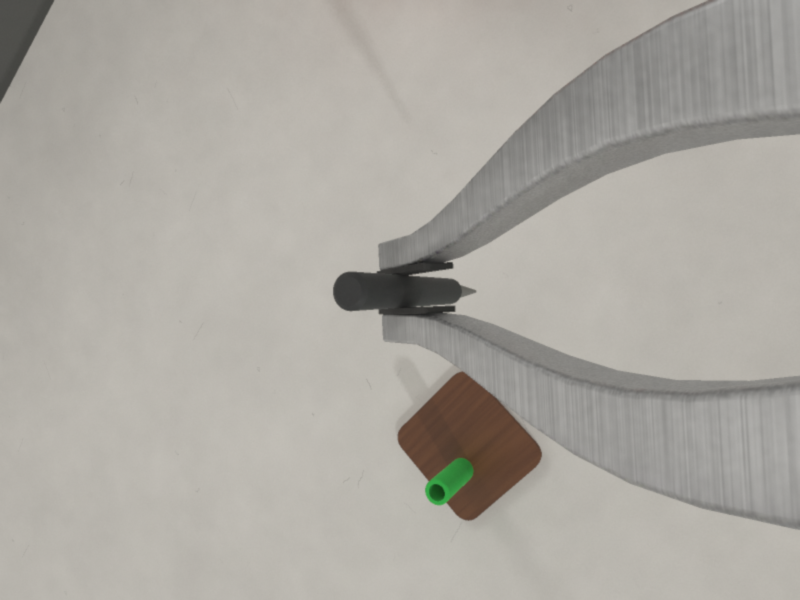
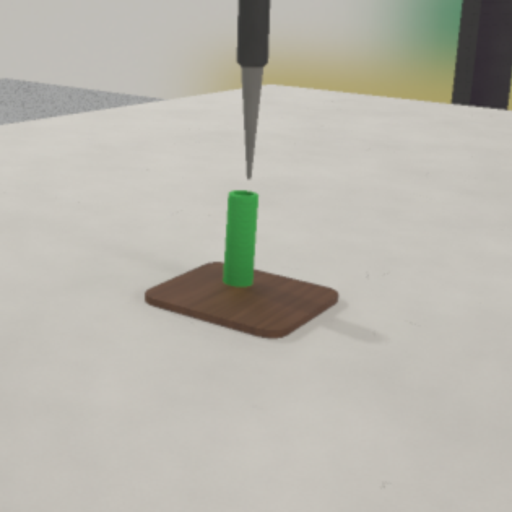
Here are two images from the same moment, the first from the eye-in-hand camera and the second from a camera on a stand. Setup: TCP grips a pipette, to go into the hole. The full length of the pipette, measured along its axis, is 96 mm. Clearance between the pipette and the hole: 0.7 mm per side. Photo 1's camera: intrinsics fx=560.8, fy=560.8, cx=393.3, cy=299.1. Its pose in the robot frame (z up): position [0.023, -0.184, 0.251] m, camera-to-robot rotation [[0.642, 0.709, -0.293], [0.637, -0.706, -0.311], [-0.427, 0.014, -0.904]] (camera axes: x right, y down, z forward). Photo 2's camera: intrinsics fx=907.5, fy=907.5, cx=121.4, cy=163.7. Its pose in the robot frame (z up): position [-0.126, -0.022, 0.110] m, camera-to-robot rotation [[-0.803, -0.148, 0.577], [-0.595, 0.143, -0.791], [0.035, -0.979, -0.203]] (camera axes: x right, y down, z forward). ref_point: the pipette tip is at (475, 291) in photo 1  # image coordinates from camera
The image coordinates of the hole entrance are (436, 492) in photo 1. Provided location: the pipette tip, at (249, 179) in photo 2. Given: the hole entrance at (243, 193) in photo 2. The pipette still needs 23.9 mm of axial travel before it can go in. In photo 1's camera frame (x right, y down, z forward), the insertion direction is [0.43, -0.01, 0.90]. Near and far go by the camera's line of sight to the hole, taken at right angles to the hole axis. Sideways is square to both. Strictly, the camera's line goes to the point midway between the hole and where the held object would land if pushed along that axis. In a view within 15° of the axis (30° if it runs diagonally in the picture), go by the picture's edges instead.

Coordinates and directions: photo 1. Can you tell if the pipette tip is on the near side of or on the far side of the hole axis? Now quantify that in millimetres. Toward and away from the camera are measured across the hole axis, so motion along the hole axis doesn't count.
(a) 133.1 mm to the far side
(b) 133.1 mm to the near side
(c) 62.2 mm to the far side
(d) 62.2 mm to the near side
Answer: d

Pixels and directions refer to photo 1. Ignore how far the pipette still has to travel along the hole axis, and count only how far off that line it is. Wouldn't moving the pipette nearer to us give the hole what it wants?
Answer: No

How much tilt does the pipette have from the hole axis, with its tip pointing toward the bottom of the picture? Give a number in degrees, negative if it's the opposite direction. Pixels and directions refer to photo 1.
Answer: -1.0

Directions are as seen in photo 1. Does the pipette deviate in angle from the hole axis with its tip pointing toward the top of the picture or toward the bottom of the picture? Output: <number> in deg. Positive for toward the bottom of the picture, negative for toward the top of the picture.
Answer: -1.0

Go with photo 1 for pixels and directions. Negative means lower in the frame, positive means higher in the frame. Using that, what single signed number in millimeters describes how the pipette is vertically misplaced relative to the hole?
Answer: +59.4 mm

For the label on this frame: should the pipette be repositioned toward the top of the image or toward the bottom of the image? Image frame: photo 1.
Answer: Bottom

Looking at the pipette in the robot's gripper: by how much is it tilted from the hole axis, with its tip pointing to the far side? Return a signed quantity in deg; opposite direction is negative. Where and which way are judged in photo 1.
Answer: 1.8

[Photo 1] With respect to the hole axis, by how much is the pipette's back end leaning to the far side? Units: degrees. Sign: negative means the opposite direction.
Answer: -1.8
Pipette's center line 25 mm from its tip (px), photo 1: (454, 291)
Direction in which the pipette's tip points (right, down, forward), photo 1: [0.39, -0.01, 0.92]
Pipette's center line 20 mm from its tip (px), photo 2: (251, 102)
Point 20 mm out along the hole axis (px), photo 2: (247, 137)
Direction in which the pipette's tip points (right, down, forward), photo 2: [0.00, 0.98, 0.21]
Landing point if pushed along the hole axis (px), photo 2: (243, 268)
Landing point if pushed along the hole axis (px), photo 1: (493, 291)
